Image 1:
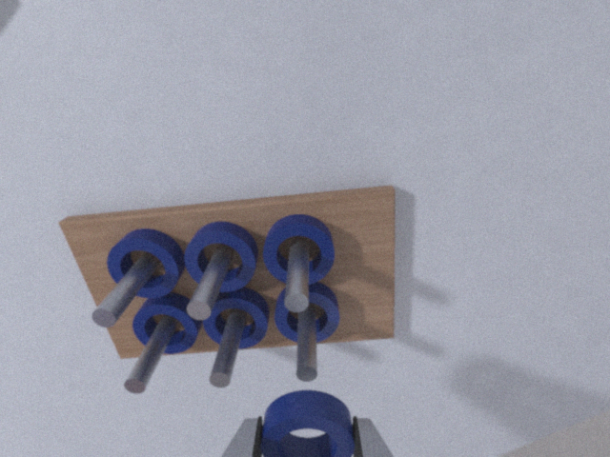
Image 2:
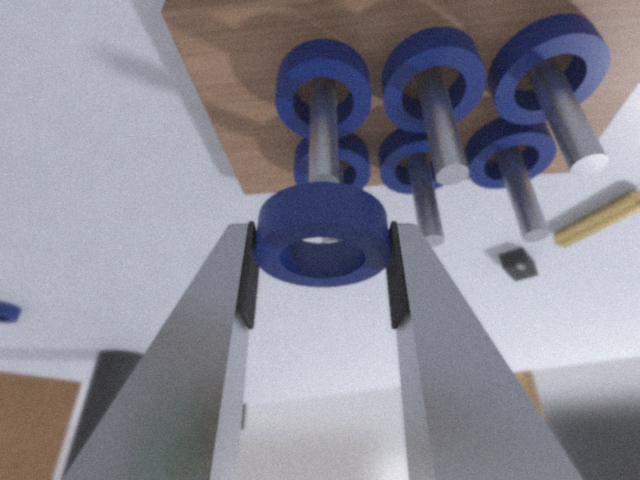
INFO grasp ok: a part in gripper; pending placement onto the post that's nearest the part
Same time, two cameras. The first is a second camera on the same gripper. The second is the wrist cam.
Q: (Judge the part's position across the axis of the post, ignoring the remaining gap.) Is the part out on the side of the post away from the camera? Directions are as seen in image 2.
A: No
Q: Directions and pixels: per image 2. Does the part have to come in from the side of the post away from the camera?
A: No
